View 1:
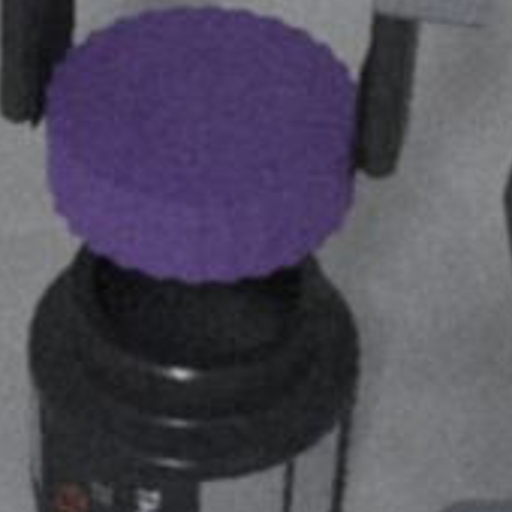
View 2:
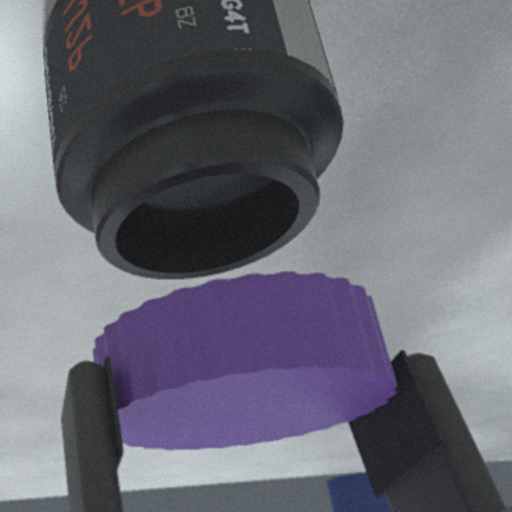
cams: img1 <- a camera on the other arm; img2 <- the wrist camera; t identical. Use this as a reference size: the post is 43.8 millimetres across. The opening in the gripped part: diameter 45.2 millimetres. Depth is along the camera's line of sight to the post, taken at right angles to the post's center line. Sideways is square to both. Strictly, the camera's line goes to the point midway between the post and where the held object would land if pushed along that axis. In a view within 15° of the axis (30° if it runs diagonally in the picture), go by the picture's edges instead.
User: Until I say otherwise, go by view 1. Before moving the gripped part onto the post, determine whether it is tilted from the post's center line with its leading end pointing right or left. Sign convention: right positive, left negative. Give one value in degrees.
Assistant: 0
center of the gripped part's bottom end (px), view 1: [201, 174]
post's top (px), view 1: [196, 279]
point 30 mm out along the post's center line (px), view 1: [201, 143]
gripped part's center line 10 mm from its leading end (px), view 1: [203, 126]
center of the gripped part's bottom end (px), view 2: [225, 336]
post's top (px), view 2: [204, 229]
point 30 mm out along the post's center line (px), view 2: [230, 368]
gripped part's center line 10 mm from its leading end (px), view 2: [235, 386]
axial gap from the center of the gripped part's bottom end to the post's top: 23.5 mm
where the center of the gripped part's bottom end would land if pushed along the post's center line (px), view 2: [205, 229]
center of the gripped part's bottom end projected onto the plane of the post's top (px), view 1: [197, 279]
